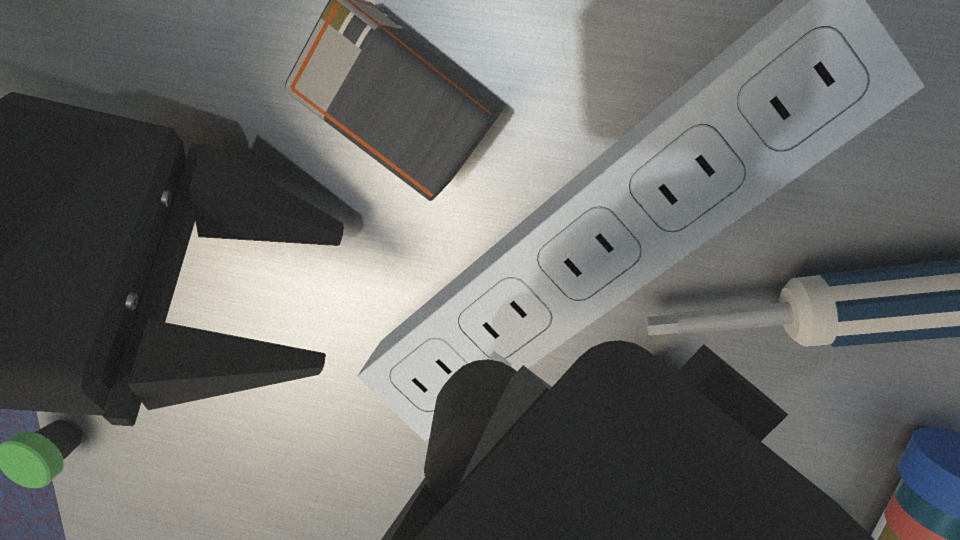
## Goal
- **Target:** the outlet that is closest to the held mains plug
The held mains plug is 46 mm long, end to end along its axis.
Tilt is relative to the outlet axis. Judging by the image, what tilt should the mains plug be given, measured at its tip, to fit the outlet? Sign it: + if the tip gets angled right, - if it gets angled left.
7°
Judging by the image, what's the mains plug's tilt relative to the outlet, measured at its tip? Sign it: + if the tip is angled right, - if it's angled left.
-7°
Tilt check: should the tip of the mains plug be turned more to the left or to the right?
right
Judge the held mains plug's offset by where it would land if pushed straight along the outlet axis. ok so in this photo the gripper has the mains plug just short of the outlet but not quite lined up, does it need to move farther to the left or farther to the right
farther to the right
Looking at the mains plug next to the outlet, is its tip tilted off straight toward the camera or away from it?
Its tip is tilted off away from the camera.
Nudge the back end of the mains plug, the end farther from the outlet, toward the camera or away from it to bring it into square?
Away from it
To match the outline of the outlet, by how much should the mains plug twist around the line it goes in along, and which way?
Clockwise, 9°.
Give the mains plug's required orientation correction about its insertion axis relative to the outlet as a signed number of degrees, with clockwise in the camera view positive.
9°
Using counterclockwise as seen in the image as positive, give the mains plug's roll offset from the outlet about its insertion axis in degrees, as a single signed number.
9
